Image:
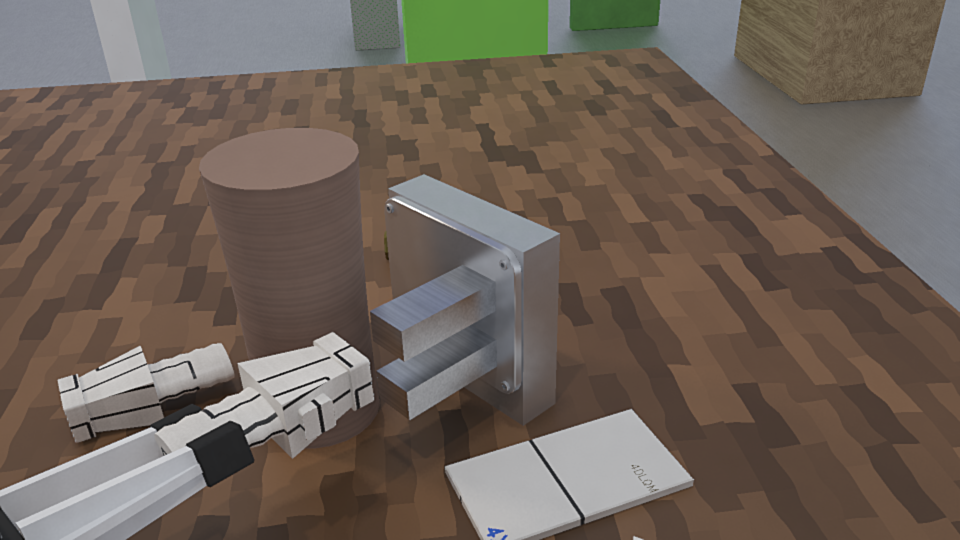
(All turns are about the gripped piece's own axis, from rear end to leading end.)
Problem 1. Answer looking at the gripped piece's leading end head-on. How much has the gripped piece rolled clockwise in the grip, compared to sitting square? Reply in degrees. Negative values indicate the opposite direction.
-20
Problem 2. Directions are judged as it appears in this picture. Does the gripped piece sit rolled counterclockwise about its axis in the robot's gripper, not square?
No
